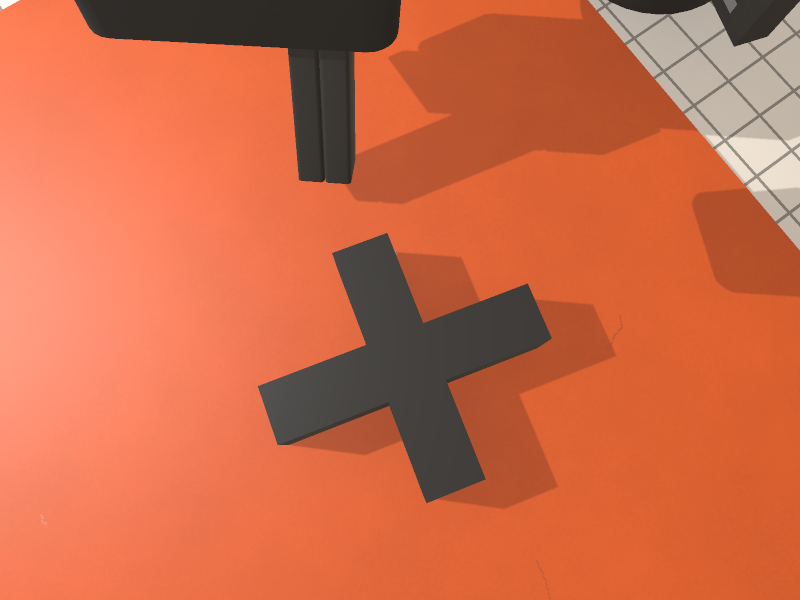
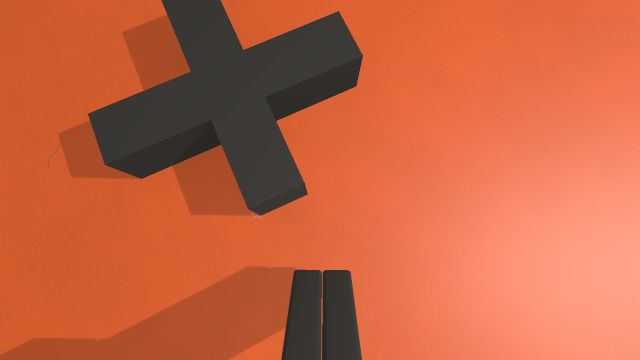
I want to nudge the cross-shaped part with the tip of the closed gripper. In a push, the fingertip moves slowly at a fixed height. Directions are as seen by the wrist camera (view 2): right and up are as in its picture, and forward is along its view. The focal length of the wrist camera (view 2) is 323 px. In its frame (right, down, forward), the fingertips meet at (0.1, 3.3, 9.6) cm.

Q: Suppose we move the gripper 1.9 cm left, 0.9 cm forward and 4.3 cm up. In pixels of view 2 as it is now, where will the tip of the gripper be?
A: (263, 150)

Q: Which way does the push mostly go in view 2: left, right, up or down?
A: up

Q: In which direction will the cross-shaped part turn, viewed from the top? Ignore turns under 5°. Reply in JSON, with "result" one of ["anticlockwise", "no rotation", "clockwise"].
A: {"result": "no rotation"}

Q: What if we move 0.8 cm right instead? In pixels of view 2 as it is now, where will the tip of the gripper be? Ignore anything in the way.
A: (348, 291)

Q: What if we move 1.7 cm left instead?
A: (266, 291)
